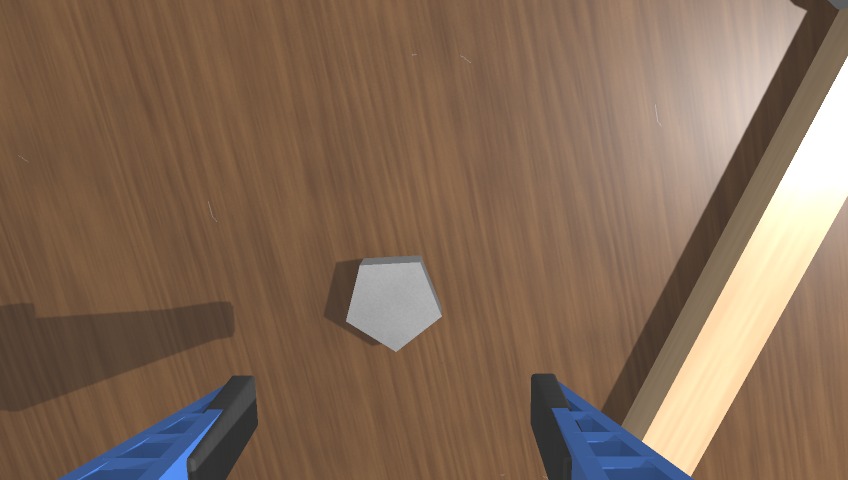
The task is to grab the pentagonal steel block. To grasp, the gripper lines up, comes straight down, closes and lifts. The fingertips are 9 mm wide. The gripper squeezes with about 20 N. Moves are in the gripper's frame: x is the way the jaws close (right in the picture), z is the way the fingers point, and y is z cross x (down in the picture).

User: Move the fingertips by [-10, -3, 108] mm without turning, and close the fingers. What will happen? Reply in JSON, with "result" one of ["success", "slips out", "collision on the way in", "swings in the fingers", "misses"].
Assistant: {"result": "success"}

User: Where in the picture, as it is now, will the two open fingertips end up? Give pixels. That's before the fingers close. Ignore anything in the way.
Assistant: [310, 273] and [463, 271]
